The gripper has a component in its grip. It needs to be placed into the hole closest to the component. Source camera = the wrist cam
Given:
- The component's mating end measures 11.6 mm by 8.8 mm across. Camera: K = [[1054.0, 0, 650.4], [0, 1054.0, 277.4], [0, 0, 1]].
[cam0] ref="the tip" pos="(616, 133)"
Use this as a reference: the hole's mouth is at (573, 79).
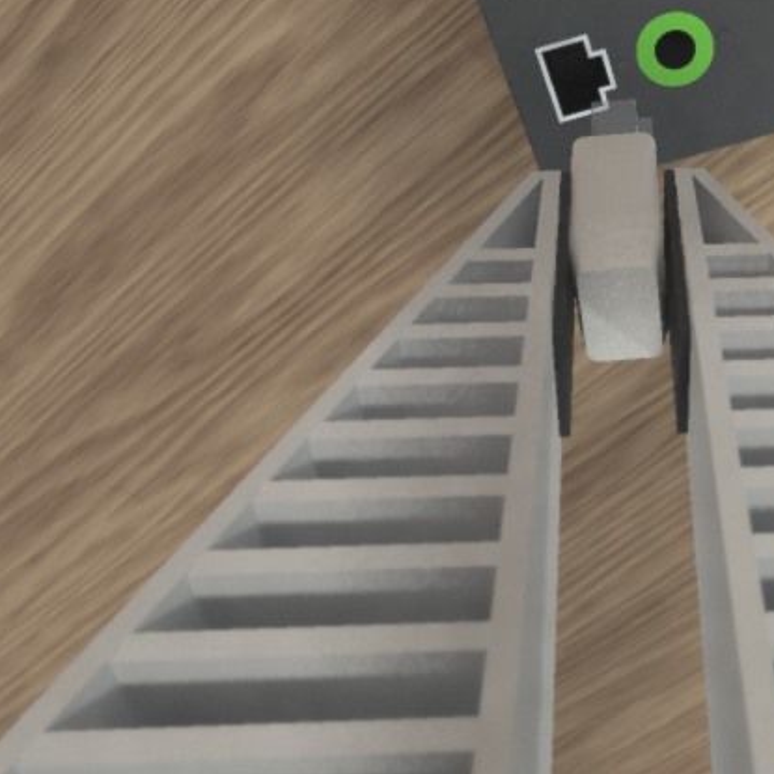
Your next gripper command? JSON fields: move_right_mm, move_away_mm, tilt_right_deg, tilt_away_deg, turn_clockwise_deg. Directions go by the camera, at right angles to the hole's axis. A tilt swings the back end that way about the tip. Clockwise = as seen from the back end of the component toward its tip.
{"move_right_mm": -5.7, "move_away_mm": -1.3, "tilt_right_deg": 4, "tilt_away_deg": -2, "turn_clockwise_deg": -10}

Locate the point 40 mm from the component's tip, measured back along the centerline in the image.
(620, 292)

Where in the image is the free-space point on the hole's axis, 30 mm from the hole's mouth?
(582, 161)

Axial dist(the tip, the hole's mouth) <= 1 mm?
No

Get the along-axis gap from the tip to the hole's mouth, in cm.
2.0 cm

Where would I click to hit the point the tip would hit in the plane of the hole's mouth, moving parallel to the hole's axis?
(607, 81)
